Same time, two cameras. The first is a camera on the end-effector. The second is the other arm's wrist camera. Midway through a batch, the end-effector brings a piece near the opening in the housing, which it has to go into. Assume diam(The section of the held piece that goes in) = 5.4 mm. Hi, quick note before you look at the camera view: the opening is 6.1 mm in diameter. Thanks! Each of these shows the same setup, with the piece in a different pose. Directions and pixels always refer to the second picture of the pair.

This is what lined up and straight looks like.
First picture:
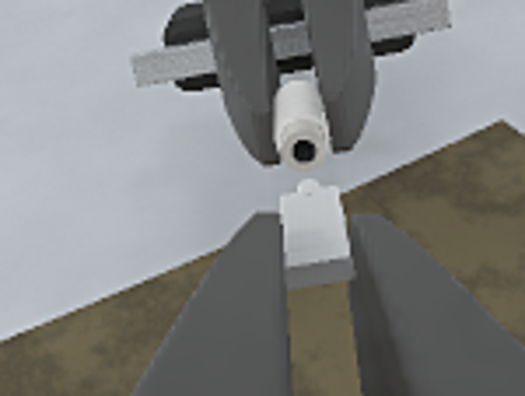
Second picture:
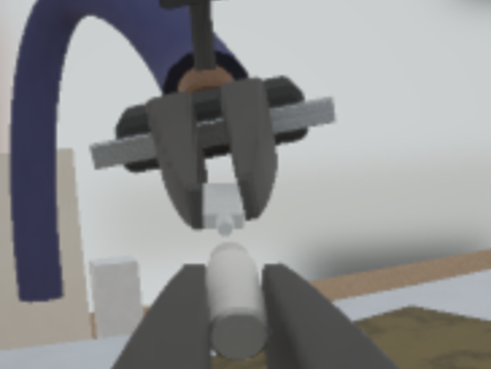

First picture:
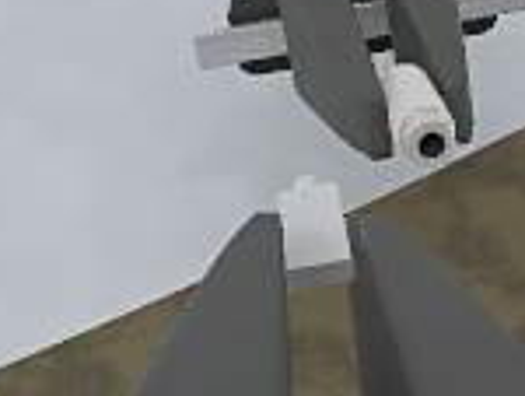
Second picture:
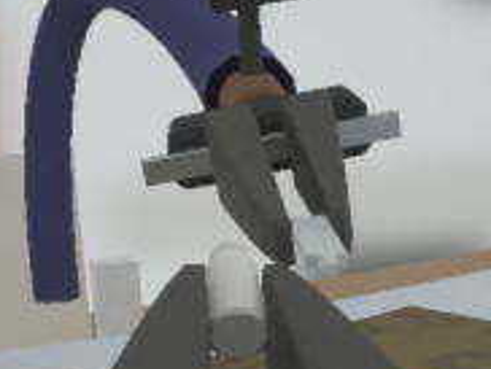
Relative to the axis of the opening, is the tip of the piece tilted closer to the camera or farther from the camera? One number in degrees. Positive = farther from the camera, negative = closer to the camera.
-1
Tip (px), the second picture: (330, 270)
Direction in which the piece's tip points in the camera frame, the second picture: [0.01, 0.31, -0.95]
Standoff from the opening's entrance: 0.2 mm

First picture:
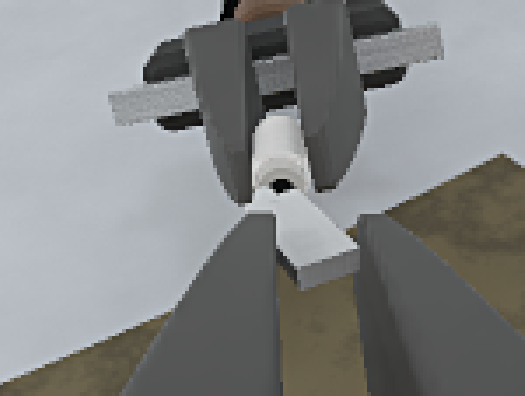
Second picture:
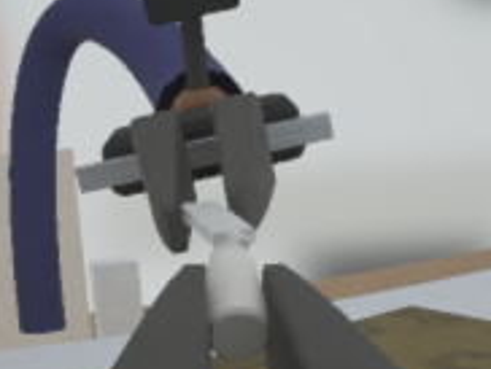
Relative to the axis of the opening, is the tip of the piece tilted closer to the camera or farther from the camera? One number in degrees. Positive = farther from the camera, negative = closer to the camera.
-1
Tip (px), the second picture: (242, 245)
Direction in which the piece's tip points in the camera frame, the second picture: [0.31, 0.24, -0.92]
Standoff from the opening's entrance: 6.1 mm
